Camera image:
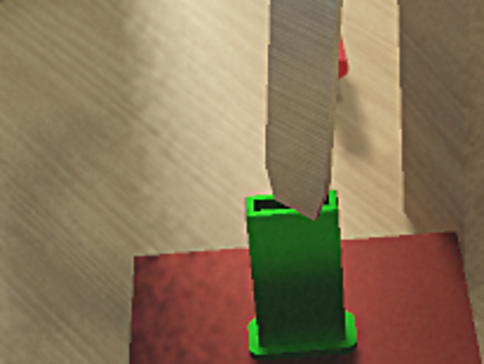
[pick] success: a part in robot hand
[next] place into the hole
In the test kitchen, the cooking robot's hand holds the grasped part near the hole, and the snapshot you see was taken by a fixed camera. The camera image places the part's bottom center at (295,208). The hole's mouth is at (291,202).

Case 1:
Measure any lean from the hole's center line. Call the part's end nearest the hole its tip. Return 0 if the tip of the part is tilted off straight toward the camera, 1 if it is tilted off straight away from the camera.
1

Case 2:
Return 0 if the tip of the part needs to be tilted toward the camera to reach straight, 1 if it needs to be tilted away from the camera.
0

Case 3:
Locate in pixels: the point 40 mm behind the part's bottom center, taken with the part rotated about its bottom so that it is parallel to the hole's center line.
(281,23)

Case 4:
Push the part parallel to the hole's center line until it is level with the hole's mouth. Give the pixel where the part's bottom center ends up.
(299,250)

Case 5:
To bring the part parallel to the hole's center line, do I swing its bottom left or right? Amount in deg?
right, 5.2°

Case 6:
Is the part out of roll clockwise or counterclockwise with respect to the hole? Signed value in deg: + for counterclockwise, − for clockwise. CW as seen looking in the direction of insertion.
-38.9

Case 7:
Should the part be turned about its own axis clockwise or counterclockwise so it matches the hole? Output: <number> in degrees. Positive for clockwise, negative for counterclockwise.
-38.9

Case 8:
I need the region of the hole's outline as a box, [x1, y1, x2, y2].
[253, 194, 329, 211]

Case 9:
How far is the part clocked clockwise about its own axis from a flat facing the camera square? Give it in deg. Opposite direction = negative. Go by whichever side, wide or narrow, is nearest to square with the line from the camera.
+34.3

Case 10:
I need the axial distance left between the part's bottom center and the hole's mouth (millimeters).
10 mm

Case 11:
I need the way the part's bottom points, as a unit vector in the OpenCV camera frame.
[-0.05, 0.75, 0.66]

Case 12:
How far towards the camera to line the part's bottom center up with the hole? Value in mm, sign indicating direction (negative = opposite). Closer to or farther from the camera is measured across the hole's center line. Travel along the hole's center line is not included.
-14
